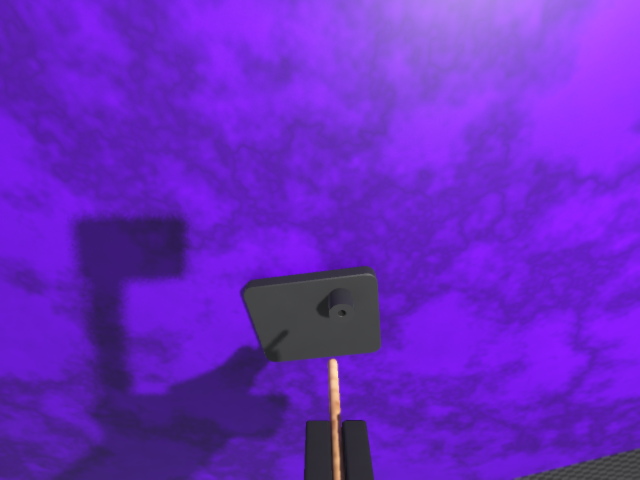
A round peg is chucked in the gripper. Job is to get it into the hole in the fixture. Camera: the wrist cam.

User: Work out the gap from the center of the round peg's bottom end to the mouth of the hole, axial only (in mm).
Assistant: 32.8 mm
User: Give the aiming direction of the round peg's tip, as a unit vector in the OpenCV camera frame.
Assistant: [-0.01, -0.50, 0.86]
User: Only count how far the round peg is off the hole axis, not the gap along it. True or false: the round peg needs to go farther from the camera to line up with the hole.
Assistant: True
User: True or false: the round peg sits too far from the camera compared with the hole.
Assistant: False
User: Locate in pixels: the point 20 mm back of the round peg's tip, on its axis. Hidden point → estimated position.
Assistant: (334, 406)
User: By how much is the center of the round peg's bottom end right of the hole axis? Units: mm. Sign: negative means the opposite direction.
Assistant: -6.4
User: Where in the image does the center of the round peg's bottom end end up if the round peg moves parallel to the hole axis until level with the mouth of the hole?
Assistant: (329, 305)
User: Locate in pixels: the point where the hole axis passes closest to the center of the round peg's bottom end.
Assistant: (347, 367)
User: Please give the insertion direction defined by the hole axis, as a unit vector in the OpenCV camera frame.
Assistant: [-0.01, -0.50, 0.86]
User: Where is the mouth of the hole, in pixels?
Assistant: (341, 313)
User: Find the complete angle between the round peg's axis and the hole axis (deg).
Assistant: 0 degrees
